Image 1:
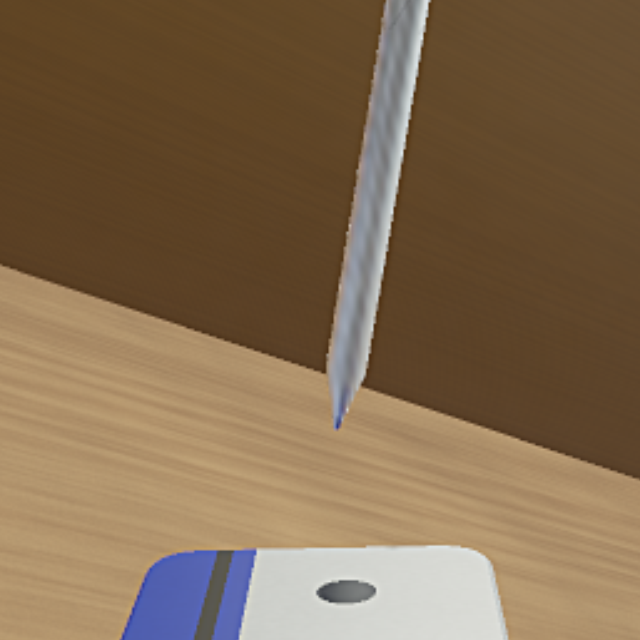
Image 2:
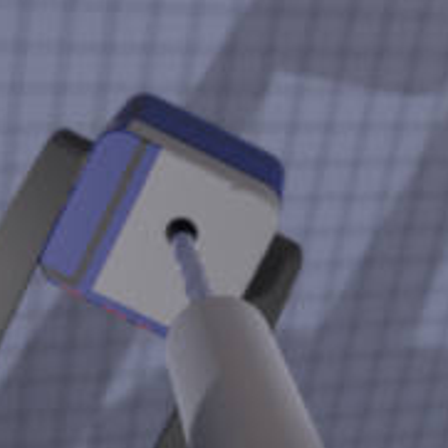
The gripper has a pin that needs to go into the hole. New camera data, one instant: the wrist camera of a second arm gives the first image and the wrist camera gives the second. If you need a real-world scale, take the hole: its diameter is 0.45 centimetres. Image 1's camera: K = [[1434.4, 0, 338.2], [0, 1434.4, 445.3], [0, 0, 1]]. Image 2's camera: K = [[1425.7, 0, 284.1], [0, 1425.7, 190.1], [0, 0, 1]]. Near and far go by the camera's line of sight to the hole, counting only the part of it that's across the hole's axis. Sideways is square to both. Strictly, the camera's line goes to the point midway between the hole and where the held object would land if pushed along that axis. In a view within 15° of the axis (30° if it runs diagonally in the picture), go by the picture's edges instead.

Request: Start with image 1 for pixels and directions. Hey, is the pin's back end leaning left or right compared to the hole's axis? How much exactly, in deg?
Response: right, 11°

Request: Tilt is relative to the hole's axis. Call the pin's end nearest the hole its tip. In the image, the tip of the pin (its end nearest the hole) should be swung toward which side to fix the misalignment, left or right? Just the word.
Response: right

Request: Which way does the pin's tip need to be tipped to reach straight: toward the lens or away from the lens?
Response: Away from the lens, by 4°.

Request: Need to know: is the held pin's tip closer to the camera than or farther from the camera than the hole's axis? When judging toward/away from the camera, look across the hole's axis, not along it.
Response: farther

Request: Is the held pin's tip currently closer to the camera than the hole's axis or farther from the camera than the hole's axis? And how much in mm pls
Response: farther, 3 mm
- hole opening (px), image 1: (346, 591)
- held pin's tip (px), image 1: (336, 428)
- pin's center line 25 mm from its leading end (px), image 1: (392, 89)
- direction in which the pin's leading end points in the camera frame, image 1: [-0.16, 0.96, 0.23]
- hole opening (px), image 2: (181, 233)
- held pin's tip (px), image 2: (179, 234)
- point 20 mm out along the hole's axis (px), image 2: (164, 276)
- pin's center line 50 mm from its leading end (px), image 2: (232, 384)
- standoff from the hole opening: 12 mm
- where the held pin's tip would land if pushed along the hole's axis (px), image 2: (188, 210)
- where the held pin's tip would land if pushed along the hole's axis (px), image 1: (340, 575)
